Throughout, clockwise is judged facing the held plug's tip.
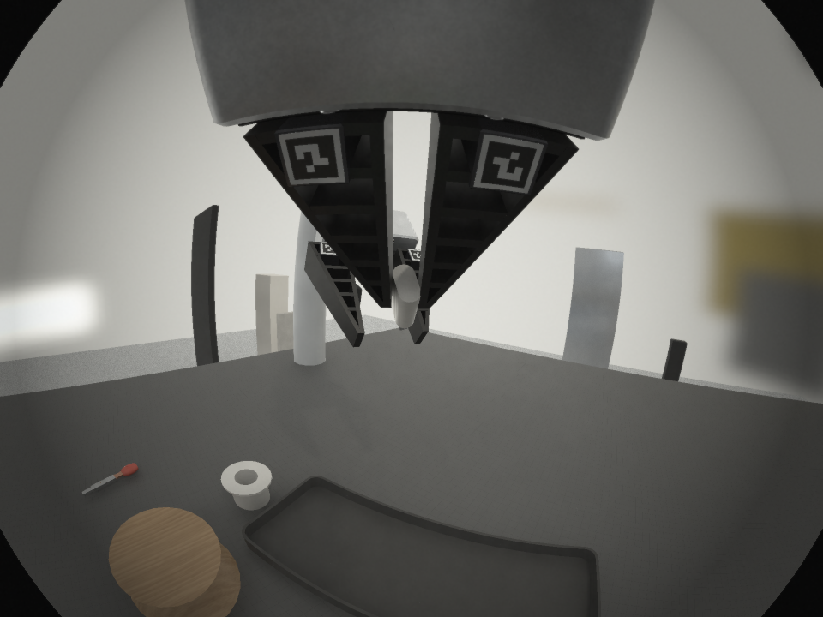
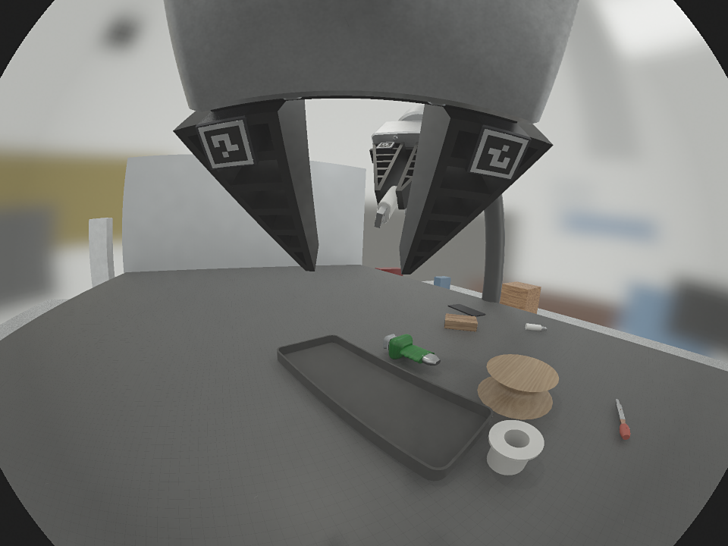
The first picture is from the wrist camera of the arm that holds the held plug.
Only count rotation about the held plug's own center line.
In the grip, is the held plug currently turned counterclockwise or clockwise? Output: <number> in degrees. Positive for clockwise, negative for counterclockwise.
17.3
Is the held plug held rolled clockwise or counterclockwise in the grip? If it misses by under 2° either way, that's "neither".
clockwise
